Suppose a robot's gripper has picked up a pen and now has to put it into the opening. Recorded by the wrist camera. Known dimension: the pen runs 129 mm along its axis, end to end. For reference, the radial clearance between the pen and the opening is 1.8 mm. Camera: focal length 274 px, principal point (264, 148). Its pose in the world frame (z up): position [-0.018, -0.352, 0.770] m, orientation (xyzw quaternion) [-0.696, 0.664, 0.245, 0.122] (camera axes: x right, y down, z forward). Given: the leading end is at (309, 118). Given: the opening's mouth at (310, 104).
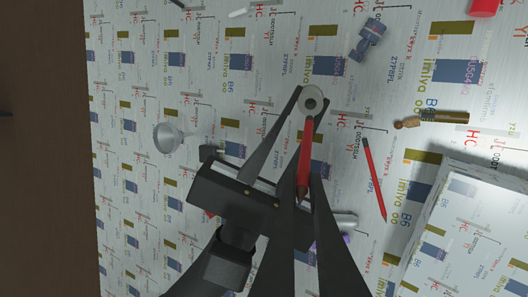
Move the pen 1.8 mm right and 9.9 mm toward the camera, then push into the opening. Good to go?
Not yet. Swing the pen's tail end 3.4° right, pivoting on its leading end. Then make that move, and slide it straight in.
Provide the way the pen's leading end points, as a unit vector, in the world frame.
[0.27, 0.32, -0.91]
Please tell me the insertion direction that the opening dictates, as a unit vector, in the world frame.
[0.27, 0.37, -0.89]
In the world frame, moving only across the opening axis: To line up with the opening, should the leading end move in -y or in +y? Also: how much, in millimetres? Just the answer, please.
1.7 mm -y
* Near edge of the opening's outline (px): (310, 98)
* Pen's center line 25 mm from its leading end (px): (308, 128)
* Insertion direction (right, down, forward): [0.13, -0.44, 0.89]
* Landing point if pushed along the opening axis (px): (309, 114)
